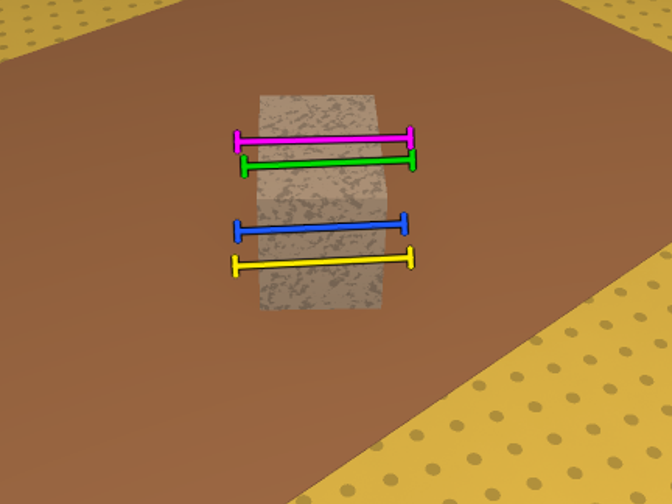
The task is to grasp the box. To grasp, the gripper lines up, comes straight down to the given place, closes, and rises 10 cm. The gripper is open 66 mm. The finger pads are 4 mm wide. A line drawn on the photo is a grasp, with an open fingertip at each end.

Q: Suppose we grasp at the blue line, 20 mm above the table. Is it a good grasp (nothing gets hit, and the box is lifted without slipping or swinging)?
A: Yes.
